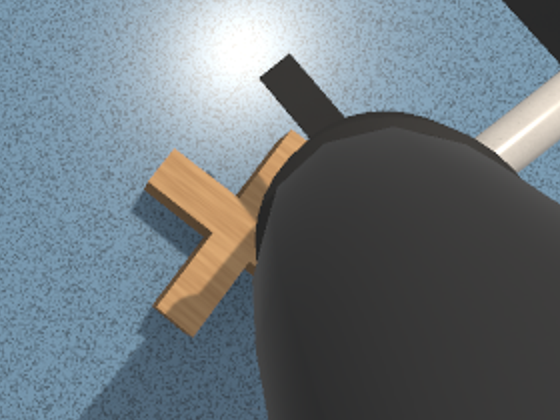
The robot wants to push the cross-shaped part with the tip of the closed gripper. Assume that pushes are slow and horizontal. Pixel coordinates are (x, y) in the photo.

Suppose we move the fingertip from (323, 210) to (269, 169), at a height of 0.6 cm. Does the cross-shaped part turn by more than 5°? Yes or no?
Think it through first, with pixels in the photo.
In the photo, it goes mostly left.
The center of mass is at (238, 231).
The push's line passes above the center of mass.
Pushing left, above the center of mass, turns it counterclockwise.
Answer: Yes
